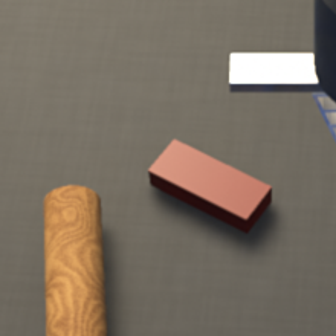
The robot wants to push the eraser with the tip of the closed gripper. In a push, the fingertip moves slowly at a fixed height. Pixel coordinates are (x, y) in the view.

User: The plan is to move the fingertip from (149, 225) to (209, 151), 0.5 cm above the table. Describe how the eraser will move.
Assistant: It slides, and turns clockwise by about 55° (seen from above).
